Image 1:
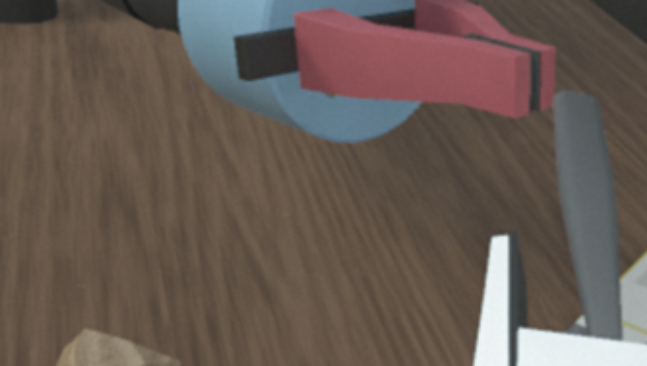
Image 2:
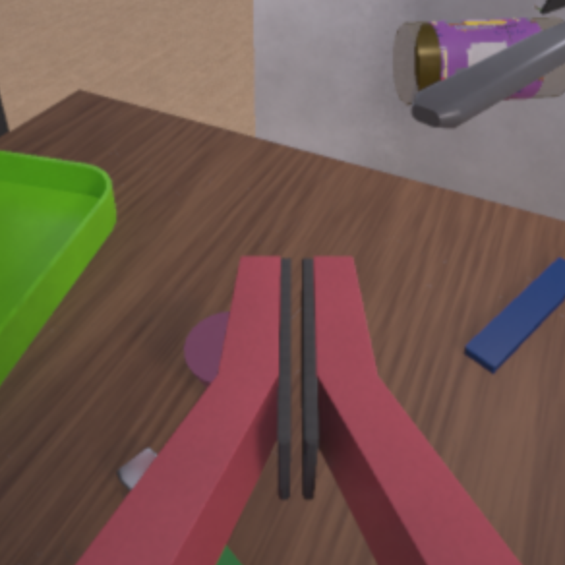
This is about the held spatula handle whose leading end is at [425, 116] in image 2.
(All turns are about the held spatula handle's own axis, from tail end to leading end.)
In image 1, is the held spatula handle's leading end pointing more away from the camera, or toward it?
away

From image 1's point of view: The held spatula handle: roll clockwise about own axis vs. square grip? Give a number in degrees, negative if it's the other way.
19

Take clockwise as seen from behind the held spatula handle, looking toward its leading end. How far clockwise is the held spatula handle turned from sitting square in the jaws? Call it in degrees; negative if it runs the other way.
19
